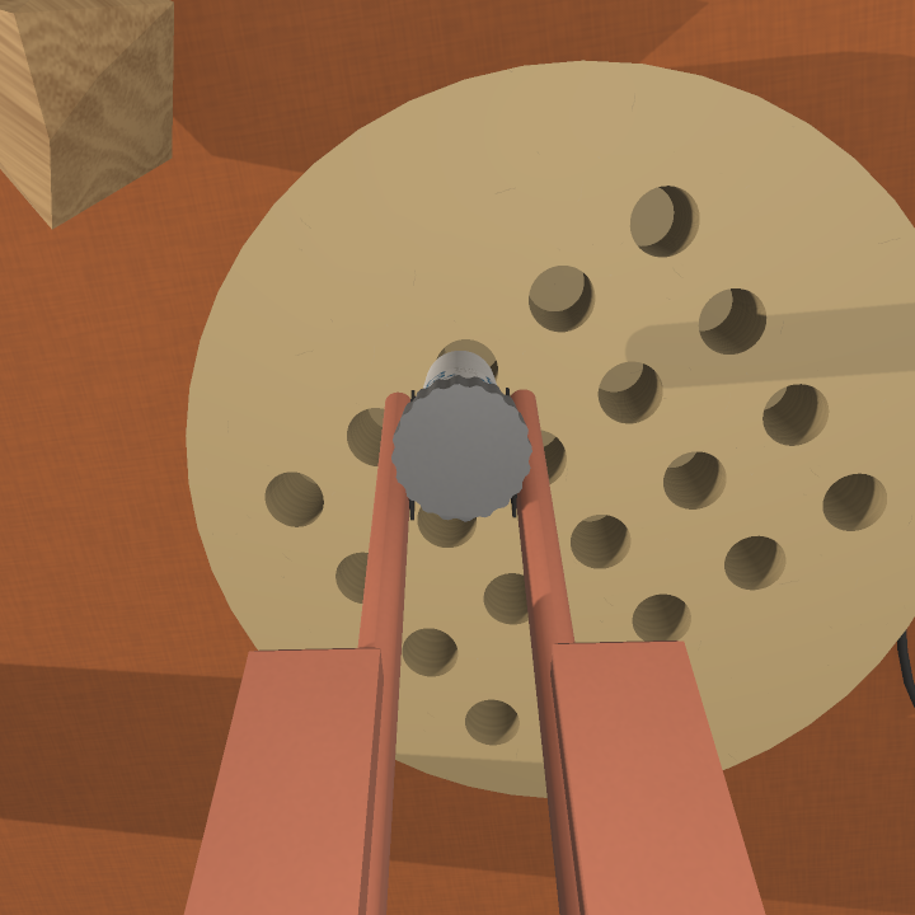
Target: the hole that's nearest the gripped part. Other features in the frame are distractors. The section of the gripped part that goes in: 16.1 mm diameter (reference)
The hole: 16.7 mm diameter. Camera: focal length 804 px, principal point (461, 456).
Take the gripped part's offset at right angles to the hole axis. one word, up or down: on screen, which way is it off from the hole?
up

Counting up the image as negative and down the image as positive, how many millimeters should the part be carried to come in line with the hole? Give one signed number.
+2 mm

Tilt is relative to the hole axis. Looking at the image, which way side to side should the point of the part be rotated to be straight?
Right

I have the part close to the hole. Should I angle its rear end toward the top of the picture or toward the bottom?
Bottom
